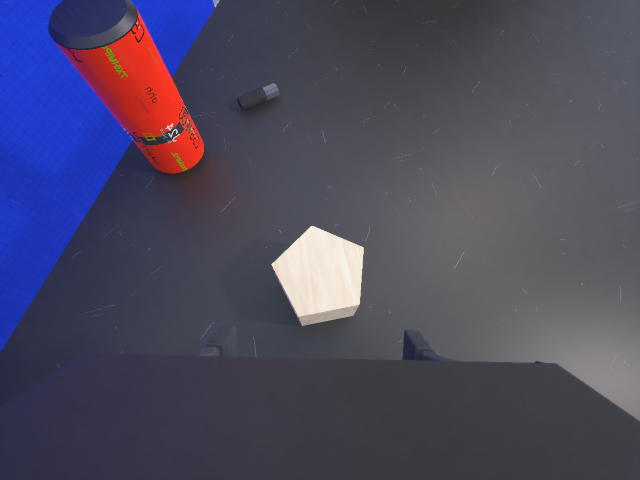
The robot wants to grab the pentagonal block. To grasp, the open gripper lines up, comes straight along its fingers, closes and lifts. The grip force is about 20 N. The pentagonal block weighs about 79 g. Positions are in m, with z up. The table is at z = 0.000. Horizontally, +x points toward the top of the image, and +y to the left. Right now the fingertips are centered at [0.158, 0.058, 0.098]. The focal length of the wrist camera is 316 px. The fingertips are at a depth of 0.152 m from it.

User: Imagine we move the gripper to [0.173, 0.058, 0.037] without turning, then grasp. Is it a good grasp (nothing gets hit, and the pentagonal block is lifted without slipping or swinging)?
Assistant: No.
